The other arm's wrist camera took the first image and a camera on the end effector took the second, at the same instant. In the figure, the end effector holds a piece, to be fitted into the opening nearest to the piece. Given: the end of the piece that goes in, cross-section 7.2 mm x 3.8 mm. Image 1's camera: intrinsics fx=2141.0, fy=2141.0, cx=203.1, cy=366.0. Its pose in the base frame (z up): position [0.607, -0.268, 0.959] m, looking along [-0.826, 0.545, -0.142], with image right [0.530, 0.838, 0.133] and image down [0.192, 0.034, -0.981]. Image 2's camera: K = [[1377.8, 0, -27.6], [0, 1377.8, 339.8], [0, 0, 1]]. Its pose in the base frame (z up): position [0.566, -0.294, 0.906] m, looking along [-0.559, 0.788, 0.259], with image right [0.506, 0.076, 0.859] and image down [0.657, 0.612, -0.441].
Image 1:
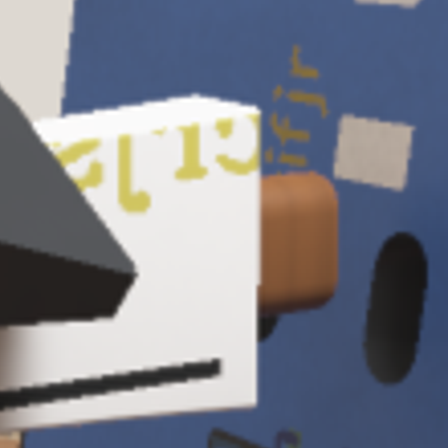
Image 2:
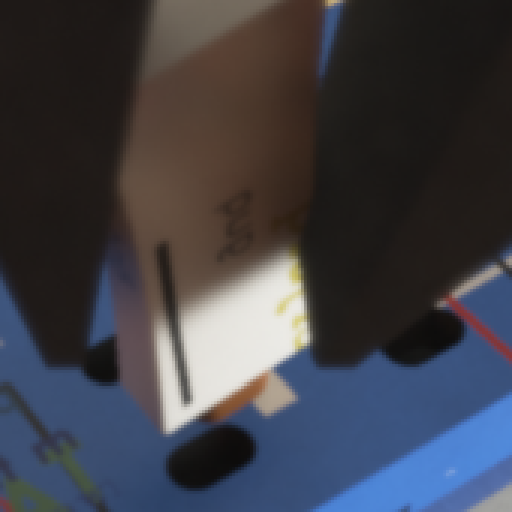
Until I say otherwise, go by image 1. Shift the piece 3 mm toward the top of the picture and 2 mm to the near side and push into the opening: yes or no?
No. That move goes the wrong way. Swing the piece's tail end 10° toward the top of the picture, pivoting on its tip. Move the piece 3 mm toward the bottom of the picture and 2 mm to the near side. Then guide it straight in.
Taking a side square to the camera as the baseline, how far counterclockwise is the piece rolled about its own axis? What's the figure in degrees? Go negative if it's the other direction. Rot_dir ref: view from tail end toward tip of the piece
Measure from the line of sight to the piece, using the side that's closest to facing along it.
-14
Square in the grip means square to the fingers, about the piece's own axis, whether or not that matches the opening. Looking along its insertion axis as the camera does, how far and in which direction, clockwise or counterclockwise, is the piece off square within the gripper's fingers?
It's 30° counterclockwise off square in the fingers.
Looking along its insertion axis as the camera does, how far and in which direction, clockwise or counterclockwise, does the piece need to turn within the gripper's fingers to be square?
It needs to turn 30° clockwise in the fingers.
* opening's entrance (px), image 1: (395, 308)
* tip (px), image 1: (317, 240)
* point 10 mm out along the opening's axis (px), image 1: (236, 298)
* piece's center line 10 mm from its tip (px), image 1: (154, 260)
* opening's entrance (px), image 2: (211, 456)
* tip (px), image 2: (226, 392)
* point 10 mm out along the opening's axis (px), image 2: (218, 384)
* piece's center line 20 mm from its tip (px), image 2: (211, 252)
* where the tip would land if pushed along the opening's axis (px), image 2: (223, 419)
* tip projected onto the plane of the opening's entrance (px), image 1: (375, 245)
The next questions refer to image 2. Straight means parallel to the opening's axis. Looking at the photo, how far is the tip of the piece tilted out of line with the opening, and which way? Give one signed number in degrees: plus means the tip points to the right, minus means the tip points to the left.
6°
